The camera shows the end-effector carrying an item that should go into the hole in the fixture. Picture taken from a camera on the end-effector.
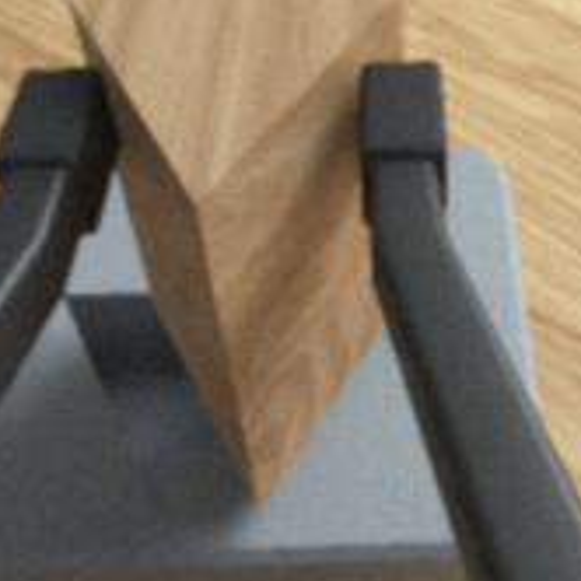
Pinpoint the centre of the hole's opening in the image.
(182, 356)
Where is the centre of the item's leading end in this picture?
(273, 359)
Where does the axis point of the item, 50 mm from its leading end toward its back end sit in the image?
(235, 119)
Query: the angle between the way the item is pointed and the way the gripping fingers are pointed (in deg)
90.0°
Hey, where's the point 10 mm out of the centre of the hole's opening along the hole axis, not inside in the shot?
(172, 319)
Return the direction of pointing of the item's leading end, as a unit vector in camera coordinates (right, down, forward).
[0.00, 0.75, 0.66]
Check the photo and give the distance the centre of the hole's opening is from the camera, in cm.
16.3 cm
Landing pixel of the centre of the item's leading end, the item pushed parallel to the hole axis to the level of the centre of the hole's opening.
(275, 368)
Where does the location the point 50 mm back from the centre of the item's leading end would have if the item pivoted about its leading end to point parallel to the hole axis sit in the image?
(234, 124)
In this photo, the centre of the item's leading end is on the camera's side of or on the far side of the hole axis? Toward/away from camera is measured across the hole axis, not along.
camera's side
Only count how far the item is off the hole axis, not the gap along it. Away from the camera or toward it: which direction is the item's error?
Toward the camera.
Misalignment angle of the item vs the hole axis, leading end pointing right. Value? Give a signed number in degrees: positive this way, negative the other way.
-0.3
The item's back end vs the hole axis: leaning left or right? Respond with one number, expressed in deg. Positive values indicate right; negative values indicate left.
0.3
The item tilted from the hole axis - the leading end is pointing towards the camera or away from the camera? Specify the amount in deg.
towards, 1.0°
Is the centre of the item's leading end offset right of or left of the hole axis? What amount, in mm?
right, 13.3 mm
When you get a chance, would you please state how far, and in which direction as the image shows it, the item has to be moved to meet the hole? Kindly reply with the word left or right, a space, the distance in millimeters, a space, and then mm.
left 13.3 mm
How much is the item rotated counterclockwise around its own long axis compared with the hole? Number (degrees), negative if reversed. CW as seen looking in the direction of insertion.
0.0
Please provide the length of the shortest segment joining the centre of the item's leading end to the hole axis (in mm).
14.8 mm
